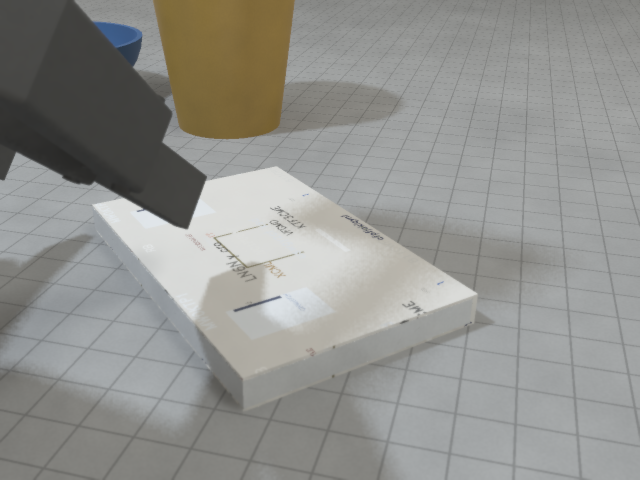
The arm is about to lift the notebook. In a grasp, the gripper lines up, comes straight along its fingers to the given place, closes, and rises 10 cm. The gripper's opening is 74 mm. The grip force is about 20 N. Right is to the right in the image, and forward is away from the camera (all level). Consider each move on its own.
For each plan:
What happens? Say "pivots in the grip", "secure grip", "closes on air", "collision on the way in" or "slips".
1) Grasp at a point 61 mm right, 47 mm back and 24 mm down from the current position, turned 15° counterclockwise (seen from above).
slips
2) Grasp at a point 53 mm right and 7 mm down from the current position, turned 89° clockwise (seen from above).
closes on air
